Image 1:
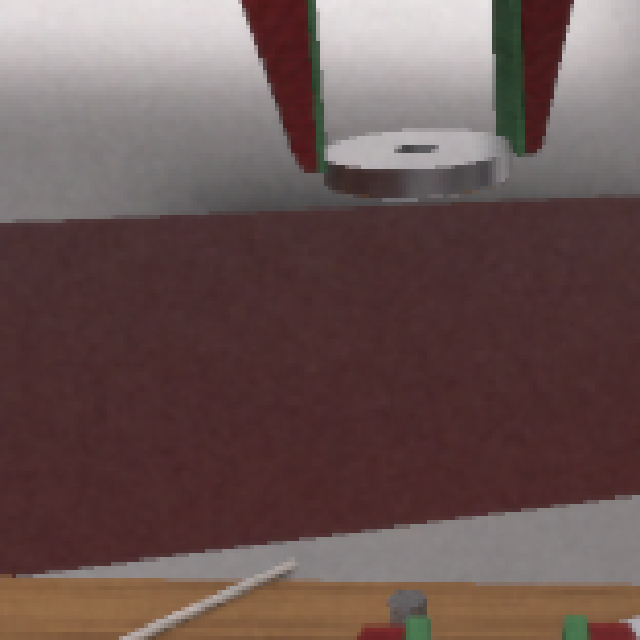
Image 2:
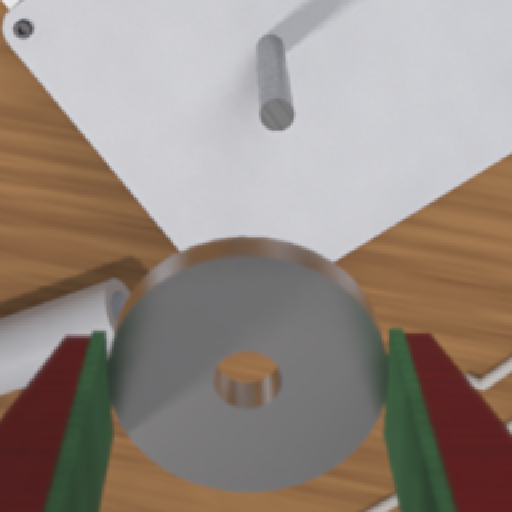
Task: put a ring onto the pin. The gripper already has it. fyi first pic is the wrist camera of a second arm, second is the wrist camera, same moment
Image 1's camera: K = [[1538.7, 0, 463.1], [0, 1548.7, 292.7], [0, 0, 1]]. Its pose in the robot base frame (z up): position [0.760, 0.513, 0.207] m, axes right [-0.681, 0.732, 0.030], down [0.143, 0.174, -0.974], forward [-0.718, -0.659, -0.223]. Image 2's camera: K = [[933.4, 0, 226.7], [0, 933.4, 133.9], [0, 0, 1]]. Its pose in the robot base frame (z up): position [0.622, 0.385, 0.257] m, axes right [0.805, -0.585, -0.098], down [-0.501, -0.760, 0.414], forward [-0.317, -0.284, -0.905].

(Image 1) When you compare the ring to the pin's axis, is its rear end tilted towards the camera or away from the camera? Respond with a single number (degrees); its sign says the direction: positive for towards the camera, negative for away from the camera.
0.0
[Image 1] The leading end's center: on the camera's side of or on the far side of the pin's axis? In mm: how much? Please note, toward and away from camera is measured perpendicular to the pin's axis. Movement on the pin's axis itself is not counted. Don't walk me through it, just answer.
far side, 3.2 mm
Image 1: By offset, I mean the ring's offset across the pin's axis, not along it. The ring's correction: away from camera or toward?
Toward the camera.
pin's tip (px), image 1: (407, 598)
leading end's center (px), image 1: (417, 177)
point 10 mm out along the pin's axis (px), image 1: (404, 548)
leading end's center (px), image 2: (247, 355)
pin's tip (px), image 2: (277, 115)
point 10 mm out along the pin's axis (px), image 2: (279, 133)
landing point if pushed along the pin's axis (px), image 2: (244, 125)
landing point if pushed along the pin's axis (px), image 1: (438, 588)
